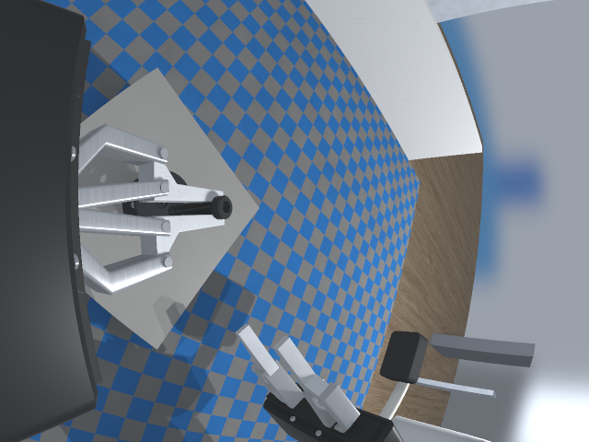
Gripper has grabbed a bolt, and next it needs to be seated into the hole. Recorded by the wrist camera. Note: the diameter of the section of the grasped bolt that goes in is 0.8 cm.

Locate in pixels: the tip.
[172, 211]
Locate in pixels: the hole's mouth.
[161, 202]
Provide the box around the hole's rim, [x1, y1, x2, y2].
[155, 195, 167, 209]
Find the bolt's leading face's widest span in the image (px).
13 px
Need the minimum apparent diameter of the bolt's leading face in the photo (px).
9 px
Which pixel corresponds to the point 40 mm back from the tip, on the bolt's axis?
[224, 207]
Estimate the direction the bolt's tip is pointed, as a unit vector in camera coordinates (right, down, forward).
[-0.90, 0.03, 0.43]
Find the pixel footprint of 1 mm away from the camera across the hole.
1.4
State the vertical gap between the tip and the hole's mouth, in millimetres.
21 mm
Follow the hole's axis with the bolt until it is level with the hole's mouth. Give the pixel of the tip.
[158, 213]
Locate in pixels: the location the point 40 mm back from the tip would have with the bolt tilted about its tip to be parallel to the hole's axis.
[208, 207]
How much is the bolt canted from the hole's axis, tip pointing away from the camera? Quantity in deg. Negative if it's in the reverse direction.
-17
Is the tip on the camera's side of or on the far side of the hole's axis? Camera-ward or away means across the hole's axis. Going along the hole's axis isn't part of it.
Camera's side
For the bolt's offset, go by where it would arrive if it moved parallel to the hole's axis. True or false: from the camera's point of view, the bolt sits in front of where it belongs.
True
